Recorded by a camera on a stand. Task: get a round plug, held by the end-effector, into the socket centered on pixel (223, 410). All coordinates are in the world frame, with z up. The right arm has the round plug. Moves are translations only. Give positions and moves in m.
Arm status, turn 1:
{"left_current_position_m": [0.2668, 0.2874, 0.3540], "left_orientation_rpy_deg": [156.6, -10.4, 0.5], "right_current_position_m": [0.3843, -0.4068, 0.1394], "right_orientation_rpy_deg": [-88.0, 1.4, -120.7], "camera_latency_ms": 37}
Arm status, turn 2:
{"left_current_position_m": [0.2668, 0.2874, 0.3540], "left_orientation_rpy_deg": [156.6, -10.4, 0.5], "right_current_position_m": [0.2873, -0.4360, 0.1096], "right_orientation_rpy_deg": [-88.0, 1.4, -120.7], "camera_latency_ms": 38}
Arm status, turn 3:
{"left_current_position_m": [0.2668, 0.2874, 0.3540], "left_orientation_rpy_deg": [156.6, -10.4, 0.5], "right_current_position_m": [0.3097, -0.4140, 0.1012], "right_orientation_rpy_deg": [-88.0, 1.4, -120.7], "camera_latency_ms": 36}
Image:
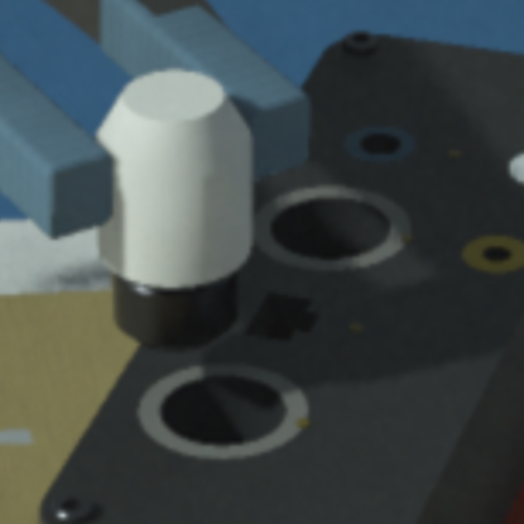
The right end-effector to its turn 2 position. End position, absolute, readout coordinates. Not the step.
[0.2873, -0.4360, 0.1096]
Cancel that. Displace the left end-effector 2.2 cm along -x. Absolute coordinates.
[0.2448, 0.2874, 0.3540]
